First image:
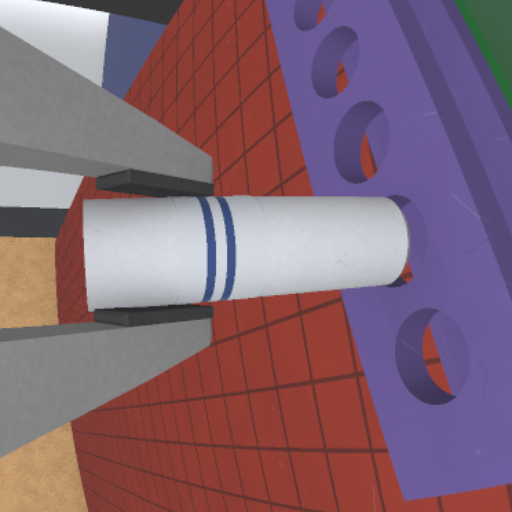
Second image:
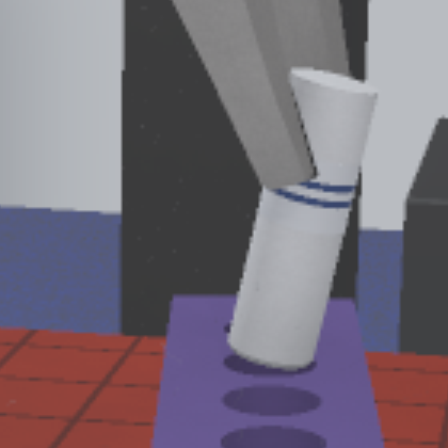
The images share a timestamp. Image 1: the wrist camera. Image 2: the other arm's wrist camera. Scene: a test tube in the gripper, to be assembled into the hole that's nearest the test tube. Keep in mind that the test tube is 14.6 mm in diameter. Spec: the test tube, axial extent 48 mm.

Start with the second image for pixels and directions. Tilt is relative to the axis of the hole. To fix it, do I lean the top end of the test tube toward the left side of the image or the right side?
Left side

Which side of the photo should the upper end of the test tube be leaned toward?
The left.
